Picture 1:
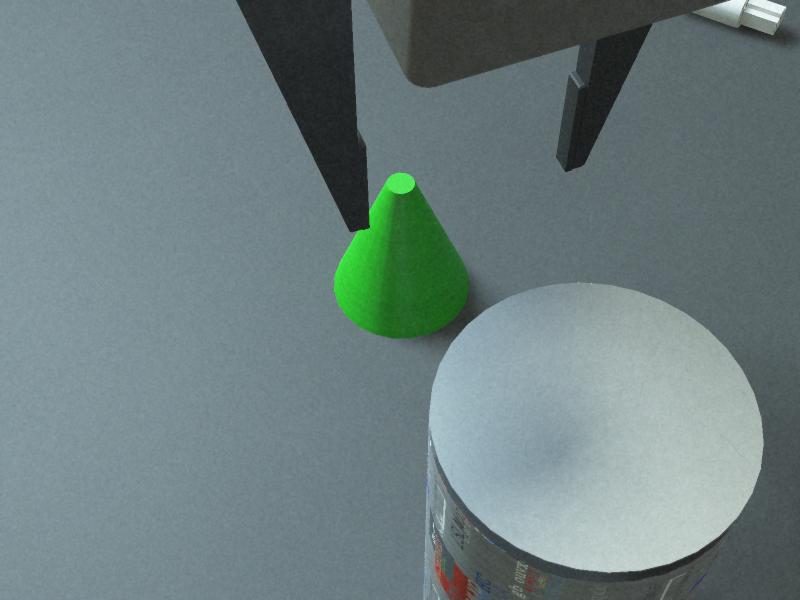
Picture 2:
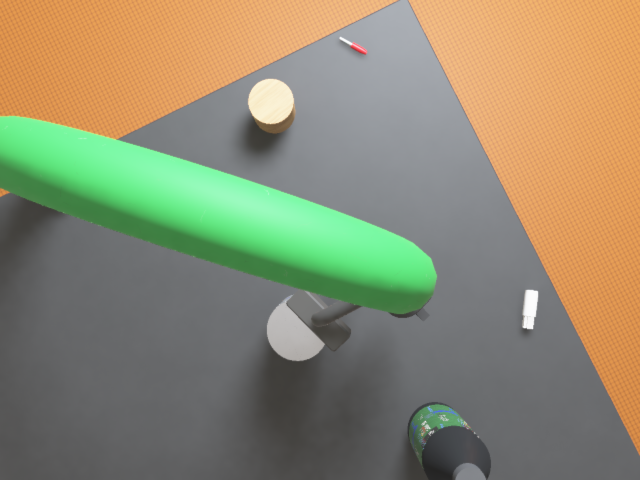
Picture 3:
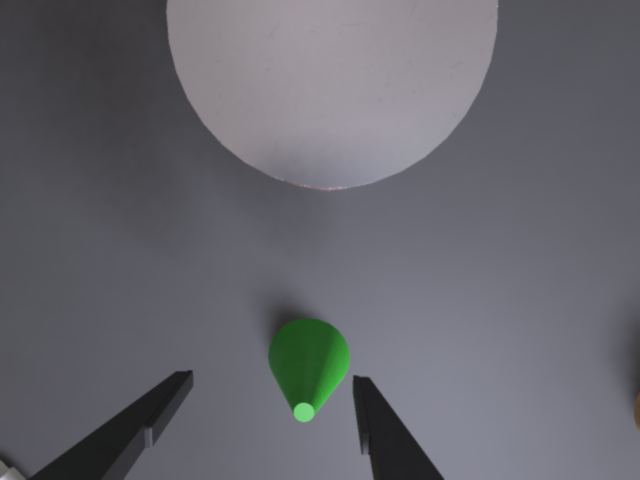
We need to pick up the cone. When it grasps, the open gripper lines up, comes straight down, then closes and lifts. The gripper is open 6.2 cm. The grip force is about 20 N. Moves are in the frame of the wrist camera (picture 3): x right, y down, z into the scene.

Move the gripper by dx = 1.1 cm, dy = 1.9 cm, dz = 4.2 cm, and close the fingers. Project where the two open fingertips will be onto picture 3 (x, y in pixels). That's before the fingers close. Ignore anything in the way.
[244, 384] and [366, 388]

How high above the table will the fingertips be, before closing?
3.0 cm

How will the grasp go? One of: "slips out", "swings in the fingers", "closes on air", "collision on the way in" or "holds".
holds

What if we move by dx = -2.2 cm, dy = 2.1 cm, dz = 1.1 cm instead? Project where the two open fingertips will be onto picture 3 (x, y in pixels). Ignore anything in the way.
[151, 418] and [298, 422]
